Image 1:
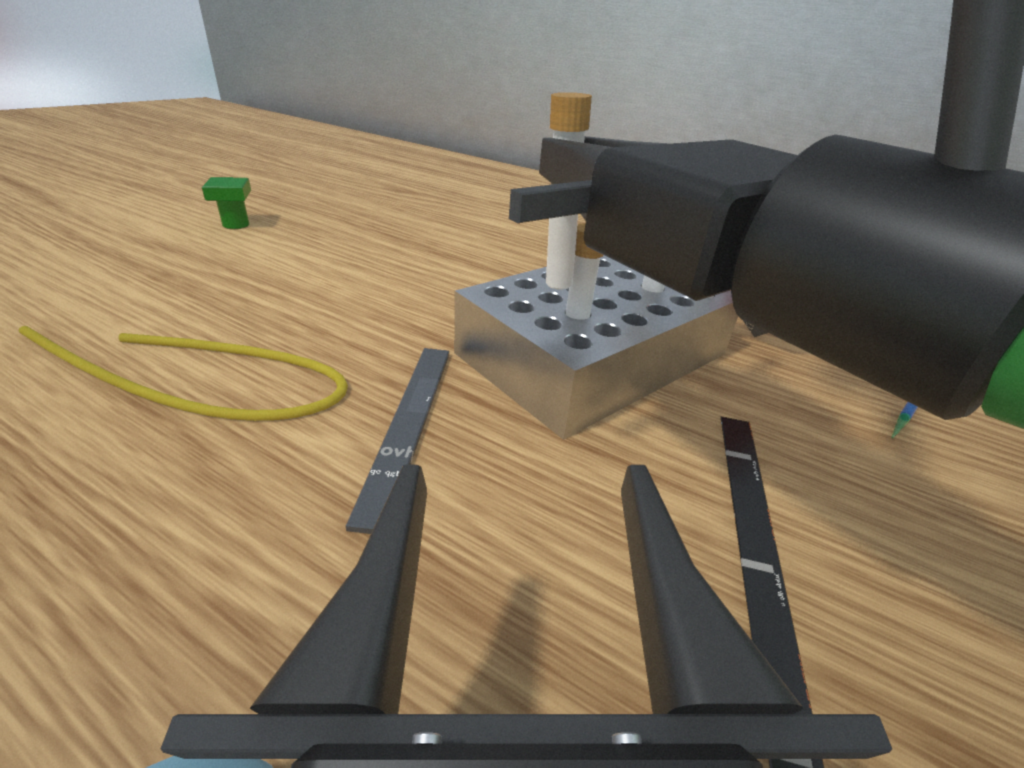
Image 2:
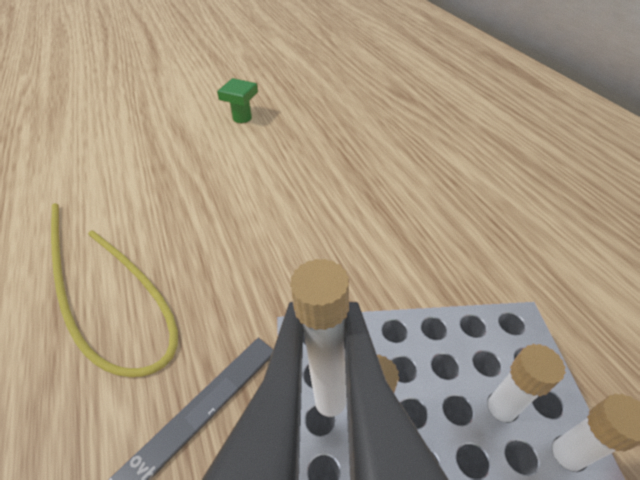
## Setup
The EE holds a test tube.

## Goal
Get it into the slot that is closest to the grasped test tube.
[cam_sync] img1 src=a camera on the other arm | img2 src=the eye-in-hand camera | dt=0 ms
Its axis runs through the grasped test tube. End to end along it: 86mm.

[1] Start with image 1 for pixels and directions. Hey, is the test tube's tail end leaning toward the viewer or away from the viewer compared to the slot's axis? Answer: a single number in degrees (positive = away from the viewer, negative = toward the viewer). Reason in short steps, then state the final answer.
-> If it were straight, the test tube would be seen about 66° from end-on
It's seen about 65° from end-on
Its tail end leans 66 - 65 = 1° toward the viewer, so its bottom points away from the viewer
Answer: -1
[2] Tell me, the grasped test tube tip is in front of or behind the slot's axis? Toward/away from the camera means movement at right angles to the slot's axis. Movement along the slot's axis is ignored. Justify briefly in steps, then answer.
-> Image 1: bottom at (559,284), slot at (548,323)
Image 2: bottom at (330,401), slot at (320,419)
Let g be the gap along the axis, d the offset away from image 1's camera, and s the offset to the right in image 1
s ≈ 3.0 mm
In image 1 it looks 20.5 mm out along the axis: 0.88 g + 0.47 d = 20.5
In image 2 it looks 4.7 mm across the axis (right is positive): 0.67 d + 0.74 s = 4.7
Solving: g = 21.3 mm, d = 3.7 mm
Answer: behind
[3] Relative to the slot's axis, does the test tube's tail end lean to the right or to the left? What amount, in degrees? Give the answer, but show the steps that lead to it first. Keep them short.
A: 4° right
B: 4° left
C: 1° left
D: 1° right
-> Bottom at (559,284)
50 mm back along its center line: (565,184)
If it were straight, that would be at (572,184)
The difference has a component of 6.8 px to the left
At about 2.17 px/mm, that's 6.8 / 2.17 = 3.1 mm
Its tail end leans asin(3.1 / 50) = 4° that way, so its bottom points to the right
Answer: B
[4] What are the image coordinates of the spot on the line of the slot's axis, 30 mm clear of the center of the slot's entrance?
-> (555,270)
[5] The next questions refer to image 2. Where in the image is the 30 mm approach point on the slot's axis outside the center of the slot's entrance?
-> (320,395)
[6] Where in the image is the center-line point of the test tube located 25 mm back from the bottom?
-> (328,376)
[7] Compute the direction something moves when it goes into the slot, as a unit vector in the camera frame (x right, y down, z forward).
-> [0.00, 0.67, 0.74]
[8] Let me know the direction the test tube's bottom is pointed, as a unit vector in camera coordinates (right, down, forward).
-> [0.06, 0.69, 0.72]
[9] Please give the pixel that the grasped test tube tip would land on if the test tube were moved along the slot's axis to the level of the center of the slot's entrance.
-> (329,418)
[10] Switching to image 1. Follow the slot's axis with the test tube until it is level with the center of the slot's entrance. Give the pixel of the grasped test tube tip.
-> (554,320)
